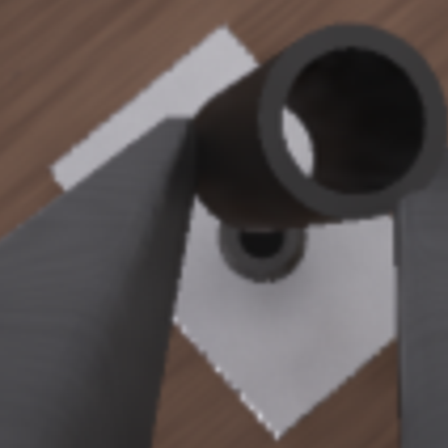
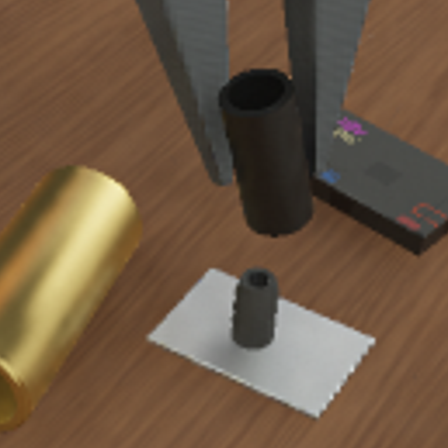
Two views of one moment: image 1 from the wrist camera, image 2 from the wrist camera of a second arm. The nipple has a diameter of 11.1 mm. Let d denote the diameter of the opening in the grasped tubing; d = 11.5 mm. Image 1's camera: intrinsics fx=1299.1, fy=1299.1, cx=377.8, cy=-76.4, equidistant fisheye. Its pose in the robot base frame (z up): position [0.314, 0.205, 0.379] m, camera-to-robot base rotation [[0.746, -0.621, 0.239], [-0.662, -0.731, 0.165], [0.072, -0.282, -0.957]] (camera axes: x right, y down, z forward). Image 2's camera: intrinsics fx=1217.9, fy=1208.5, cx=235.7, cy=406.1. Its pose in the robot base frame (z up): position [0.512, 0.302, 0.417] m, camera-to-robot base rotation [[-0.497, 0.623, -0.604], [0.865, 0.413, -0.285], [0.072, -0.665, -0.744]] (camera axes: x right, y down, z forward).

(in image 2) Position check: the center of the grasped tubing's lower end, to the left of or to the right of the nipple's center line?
Right
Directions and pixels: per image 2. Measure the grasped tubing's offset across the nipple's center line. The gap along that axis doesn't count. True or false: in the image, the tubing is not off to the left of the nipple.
True
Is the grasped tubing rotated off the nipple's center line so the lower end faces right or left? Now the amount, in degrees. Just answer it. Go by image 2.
Right, 13°
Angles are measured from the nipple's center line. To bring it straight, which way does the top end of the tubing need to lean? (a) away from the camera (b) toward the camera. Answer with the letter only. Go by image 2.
a
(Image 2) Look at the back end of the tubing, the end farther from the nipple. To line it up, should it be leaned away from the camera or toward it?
Away
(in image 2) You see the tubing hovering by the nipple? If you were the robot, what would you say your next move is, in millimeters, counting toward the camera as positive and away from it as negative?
-6.2 mm
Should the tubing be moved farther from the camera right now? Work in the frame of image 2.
Yes
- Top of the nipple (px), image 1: [261, 236]
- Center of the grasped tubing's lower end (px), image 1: [257, 156]
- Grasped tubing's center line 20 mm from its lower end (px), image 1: [310, 137]
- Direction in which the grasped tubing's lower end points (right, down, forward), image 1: [-0.32, 0.25, 0.91]
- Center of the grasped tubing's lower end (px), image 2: [279, 213]
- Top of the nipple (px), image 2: [258, 279]
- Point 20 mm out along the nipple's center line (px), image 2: [266, 214]
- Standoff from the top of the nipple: 25.6 mm
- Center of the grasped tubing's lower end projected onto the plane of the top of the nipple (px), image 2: [268, 298]
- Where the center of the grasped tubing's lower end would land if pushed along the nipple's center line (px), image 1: [261, 179]
